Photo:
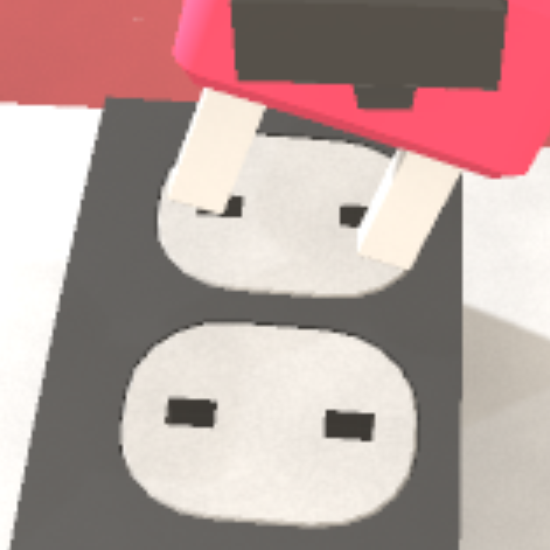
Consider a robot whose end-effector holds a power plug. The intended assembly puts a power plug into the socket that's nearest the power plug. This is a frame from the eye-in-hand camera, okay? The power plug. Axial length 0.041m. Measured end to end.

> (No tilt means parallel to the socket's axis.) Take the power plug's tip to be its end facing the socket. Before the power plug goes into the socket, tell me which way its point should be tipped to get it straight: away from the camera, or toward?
Away

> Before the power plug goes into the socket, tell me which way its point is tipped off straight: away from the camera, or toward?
Toward

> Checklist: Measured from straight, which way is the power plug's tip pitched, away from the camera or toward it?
The tip is pitched 12° toward the camera.

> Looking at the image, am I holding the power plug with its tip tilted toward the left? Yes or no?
Yes

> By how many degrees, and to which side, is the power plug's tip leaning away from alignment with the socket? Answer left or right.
17 degrees, left

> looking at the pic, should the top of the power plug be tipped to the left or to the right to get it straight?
left

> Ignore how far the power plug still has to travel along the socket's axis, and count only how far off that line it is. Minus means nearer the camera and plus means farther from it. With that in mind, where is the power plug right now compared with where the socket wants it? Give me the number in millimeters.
-3 mm

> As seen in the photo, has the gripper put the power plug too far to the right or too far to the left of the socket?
It has put it too far to the right.
